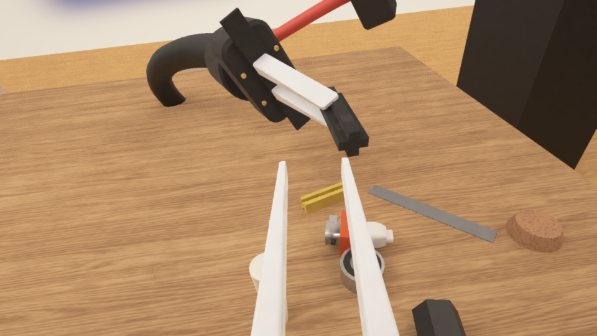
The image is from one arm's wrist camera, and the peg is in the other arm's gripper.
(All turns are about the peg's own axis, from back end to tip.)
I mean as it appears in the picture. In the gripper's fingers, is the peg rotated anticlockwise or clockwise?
Clockwise
